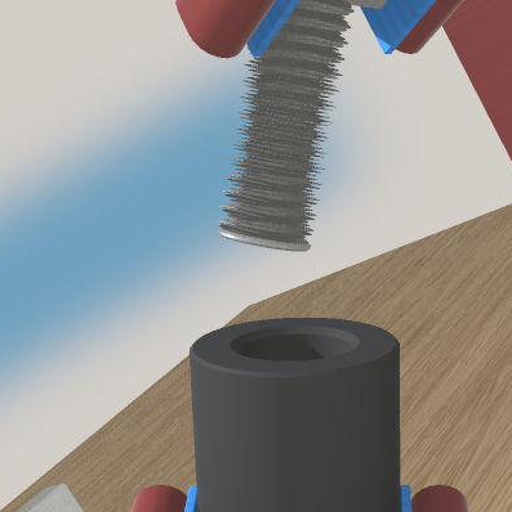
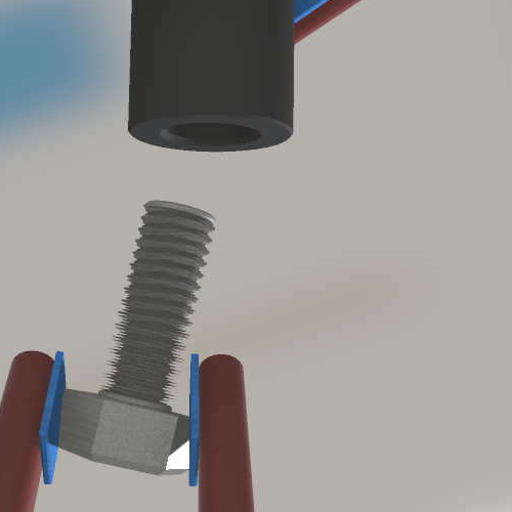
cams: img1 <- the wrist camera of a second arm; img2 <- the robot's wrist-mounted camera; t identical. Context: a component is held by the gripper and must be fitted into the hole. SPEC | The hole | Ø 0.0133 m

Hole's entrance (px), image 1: (295, 342)
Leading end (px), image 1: (263, 242)
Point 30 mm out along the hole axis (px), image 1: (287, 76)
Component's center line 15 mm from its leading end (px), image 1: (284, 121)
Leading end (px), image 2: (181, 211)
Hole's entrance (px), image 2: (210, 135)
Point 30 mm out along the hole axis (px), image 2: (206, 341)
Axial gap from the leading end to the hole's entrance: 10 mm
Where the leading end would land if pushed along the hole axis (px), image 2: (182, 150)
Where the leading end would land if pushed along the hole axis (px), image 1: (266, 319)
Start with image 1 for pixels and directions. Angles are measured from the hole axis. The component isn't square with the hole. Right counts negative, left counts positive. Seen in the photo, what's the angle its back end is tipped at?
-12°
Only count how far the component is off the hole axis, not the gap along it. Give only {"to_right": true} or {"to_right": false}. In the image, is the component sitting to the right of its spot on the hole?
{"to_right": false}
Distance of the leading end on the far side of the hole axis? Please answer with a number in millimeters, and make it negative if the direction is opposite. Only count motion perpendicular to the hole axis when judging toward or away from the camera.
11
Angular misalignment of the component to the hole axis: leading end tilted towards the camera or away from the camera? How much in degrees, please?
4° towards
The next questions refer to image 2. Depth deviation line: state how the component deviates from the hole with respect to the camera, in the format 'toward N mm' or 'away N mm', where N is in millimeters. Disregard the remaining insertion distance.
away 11 mm
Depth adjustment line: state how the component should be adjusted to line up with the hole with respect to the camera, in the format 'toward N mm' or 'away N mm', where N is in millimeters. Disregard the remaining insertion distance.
toward 11 mm
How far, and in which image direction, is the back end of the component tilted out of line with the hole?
12° to the left
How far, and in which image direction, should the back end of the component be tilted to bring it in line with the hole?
12° to the right
